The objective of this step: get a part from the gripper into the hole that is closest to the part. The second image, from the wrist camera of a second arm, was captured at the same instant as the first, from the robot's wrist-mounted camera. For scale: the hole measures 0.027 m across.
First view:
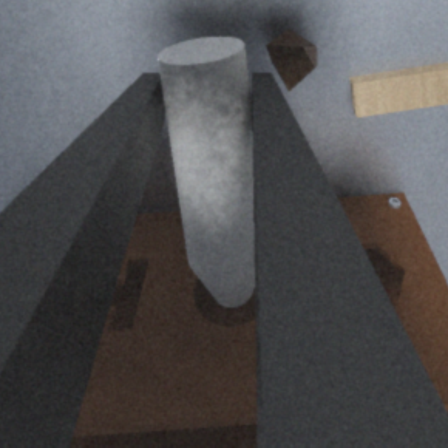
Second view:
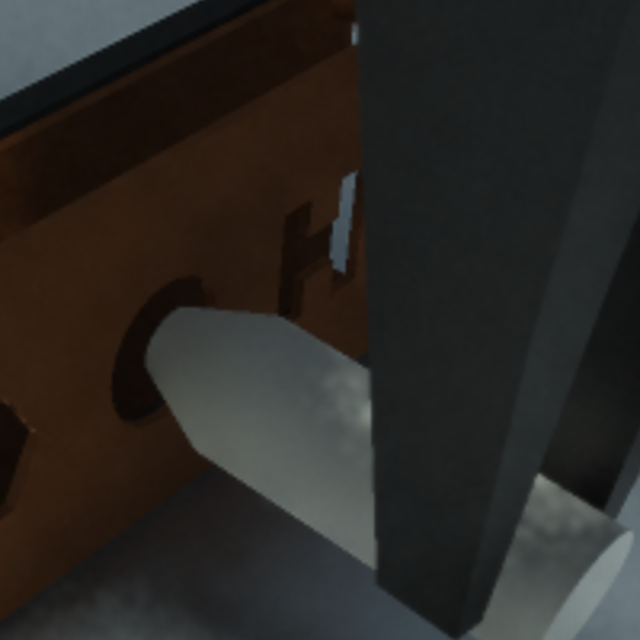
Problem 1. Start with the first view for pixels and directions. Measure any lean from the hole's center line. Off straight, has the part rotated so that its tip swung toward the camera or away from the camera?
Toward the camera
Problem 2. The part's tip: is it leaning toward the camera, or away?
toward
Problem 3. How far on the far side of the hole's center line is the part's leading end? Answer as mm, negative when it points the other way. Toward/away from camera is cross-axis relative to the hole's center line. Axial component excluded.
-3
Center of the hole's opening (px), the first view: [234, 283]
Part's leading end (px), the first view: [233, 289]
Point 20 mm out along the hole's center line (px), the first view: [227, 234]
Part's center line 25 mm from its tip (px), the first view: [224, 219]
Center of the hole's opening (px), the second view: [165, 352]
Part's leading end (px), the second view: [170, 340]
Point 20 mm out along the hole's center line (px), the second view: [258, 402]
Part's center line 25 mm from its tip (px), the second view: [288, 416]
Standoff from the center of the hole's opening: 1 mm
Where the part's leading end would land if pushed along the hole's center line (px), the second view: [166, 338]
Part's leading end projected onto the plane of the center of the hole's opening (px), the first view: [234, 292]
